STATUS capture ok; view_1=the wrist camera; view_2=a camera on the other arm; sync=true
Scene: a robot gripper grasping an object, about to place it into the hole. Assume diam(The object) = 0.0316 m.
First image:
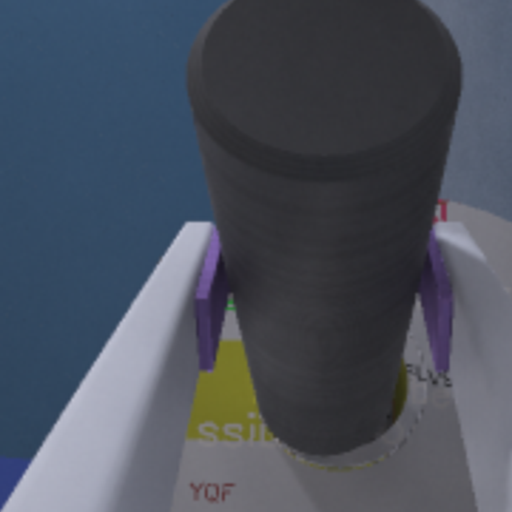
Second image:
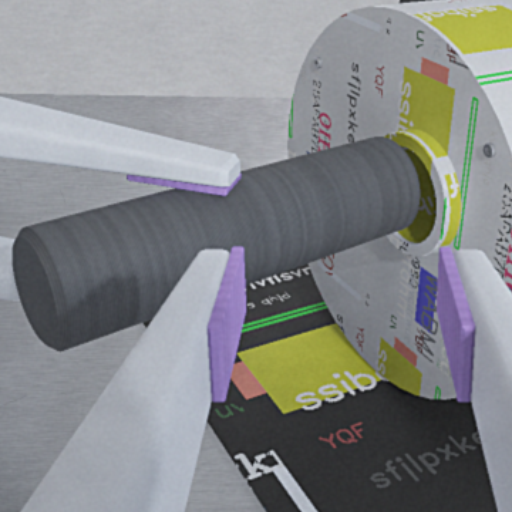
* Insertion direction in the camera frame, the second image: [0.84, -0.20, 0.51]
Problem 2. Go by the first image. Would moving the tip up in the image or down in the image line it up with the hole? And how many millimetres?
Up, 3.6 mm
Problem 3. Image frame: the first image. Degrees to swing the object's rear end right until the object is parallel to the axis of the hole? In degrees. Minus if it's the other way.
1
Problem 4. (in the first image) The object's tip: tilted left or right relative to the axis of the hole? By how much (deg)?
Right, 1°
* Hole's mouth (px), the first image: [340, 381]
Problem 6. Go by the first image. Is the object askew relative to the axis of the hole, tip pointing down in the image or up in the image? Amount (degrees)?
Down, 7°
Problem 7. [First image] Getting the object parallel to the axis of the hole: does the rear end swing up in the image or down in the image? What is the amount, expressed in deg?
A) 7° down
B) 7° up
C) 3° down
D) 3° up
A
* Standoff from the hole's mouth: 3.7 mm
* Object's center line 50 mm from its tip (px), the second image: [264, 221]
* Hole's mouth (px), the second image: [404, 195]
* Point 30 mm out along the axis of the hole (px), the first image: [344, 350]
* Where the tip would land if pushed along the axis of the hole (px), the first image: [324, 396]
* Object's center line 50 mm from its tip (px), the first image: [324, 305]
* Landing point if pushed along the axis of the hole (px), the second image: [399, 180]
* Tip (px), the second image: [389, 182]
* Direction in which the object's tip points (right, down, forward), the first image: [0.00, 0.55, 0.84]
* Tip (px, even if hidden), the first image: [324, 392]
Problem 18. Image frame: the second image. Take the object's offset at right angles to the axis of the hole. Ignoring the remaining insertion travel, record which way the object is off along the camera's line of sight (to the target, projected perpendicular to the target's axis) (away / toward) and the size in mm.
Away, 1.2 mm
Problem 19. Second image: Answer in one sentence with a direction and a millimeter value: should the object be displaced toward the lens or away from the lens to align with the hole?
It should be displaced 1.2 mm toward the lens.
